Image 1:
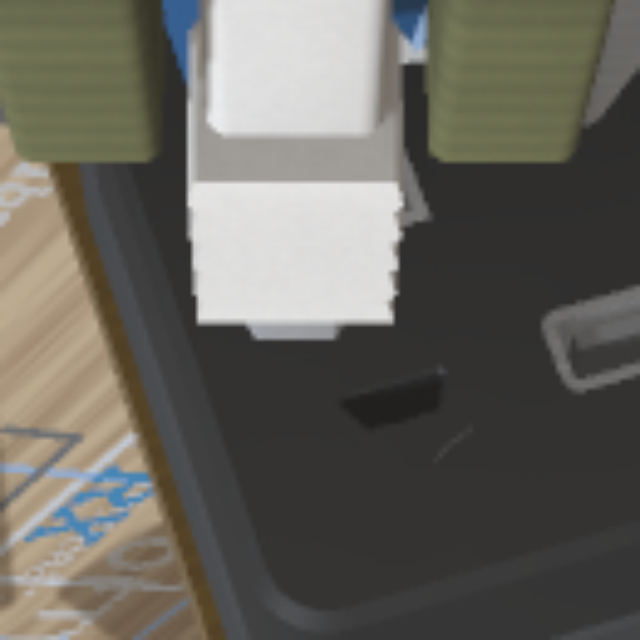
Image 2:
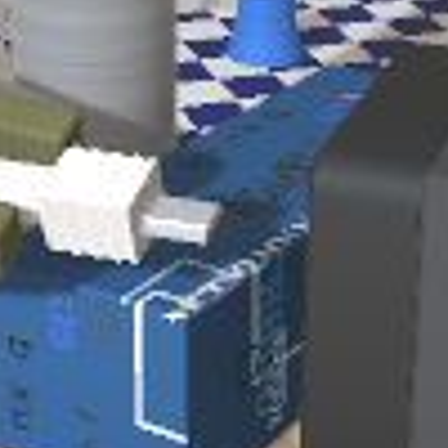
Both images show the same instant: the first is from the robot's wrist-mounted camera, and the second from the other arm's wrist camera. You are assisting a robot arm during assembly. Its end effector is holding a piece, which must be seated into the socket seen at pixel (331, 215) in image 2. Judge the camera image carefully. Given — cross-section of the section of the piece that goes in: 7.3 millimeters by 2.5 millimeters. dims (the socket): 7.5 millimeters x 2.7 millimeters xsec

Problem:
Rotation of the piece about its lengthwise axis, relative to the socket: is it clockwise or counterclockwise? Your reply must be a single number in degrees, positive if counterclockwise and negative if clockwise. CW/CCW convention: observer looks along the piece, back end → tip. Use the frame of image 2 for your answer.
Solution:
-18
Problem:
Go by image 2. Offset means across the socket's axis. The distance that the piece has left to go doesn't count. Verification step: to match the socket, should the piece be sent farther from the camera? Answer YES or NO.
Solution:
YES
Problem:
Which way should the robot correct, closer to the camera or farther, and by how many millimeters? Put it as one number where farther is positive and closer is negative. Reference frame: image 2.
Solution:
+6.7 mm
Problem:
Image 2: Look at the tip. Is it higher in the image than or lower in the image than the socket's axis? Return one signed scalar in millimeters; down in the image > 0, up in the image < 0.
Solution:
3.5
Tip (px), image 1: [295, 323]
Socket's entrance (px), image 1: [397, 400]
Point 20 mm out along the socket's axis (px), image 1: [411, 253]
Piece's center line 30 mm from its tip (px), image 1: [295, 34]
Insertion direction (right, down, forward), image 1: [0.00, 0.31, 0.95]
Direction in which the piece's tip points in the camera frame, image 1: [0.00, 0.30, 0.95]
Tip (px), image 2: [213, 221]
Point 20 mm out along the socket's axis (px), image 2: [203, 195]
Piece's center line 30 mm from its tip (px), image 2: [20, 191]
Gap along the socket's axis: 15.4 mm
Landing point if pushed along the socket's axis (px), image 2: [316, 237]
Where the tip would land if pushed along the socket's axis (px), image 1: [295, 430]
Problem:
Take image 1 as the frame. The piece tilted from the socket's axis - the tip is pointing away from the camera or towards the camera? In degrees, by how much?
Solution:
0°
